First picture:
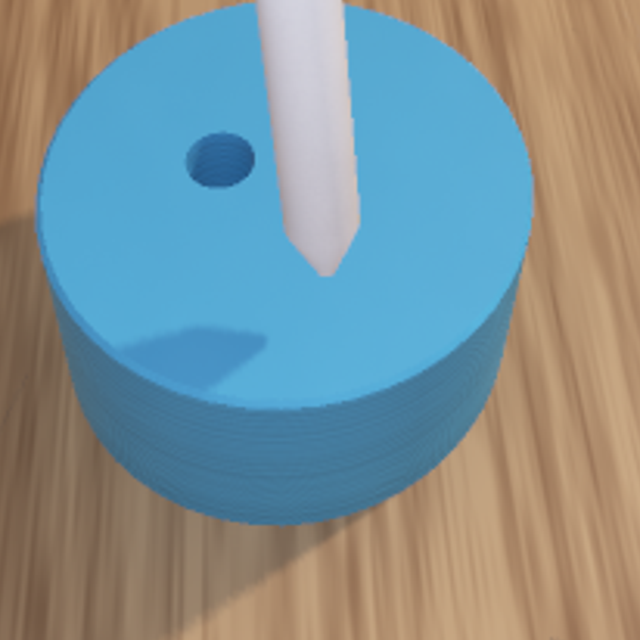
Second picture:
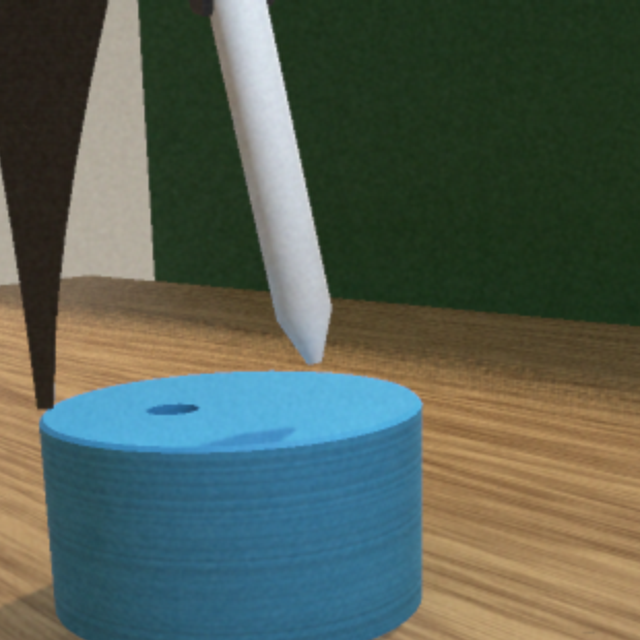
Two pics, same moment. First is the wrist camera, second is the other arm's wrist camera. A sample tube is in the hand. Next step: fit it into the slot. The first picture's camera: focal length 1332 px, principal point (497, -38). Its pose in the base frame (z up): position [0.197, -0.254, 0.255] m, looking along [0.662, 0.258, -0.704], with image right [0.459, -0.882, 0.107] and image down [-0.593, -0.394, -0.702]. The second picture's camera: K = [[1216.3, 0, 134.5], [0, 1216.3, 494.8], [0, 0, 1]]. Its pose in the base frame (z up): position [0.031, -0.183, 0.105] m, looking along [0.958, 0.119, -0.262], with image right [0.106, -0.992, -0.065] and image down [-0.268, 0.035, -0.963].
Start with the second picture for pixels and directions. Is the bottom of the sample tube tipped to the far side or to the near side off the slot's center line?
near side

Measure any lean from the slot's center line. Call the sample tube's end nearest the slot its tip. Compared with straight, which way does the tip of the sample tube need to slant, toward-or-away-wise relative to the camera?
Away from the camera

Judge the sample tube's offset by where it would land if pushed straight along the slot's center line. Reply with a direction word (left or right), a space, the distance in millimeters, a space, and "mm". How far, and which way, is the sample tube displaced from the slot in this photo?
right 33.0 mm

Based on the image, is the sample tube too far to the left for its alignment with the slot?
No

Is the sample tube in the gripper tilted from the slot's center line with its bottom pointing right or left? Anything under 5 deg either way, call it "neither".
right

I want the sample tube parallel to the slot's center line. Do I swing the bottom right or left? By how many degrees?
10.2 deg left

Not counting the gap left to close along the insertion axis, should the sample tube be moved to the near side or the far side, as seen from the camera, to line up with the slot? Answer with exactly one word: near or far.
far
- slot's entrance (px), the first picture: (220, 160)
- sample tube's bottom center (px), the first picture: (326, 270)
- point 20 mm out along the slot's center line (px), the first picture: (215, 92)
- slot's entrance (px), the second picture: (172, 409)
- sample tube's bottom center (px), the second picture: (314, 363)
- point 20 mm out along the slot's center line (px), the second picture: (167, 326)
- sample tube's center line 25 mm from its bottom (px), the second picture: (290, 251)
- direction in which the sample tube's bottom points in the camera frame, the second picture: [0.23, 0.97, 0.12]
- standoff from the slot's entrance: 12.2 mm
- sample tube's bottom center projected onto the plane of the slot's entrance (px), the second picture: (316, 417)
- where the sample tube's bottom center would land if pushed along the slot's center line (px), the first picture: (325, 308)

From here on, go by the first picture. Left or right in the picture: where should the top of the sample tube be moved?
Right

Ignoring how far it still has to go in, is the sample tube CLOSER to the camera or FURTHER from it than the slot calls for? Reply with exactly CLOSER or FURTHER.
CLOSER

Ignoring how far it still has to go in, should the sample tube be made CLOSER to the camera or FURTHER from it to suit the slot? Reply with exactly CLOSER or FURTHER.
FURTHER

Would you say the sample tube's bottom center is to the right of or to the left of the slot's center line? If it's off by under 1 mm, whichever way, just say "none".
right
